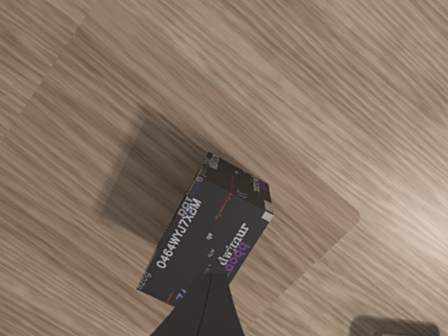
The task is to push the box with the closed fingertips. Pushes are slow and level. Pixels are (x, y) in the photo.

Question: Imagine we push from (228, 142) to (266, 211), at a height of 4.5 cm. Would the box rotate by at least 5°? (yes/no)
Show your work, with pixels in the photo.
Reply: In the photo, it goes mostly down.
The center of mass is at (207, 232). Projected to the push's height, it's at (206, 237).
The push's line passes right of the center of mass.
Pushing down, right of the center of mass, turns it clockwise.
Answer: yes
